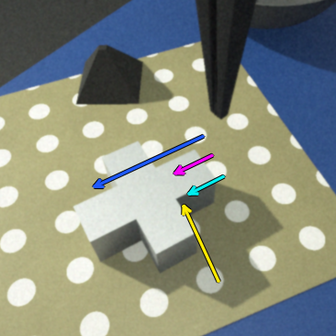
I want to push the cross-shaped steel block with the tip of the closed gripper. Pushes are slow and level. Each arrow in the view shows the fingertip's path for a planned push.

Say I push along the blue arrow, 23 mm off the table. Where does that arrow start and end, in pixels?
From [202, 136] to [94, 186]

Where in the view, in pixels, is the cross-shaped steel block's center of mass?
[148, 204]

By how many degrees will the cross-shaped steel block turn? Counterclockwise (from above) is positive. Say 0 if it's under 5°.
44
